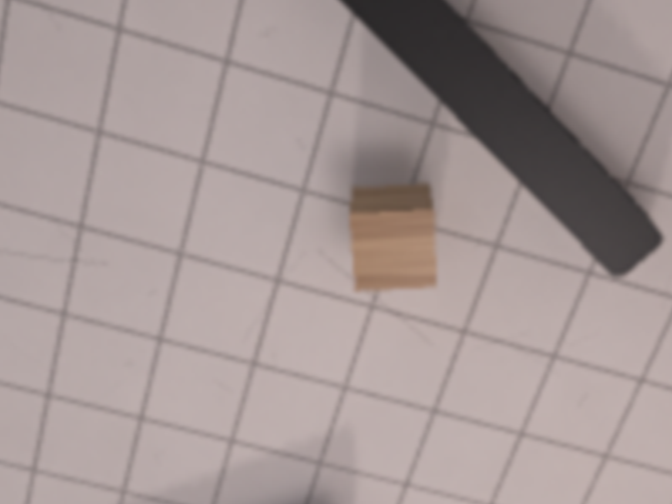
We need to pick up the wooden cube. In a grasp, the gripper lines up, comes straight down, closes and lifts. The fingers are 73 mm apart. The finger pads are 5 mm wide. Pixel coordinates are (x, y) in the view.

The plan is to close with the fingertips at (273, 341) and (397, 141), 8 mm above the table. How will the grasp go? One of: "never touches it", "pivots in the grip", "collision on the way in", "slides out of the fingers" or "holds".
slides out of the fingers
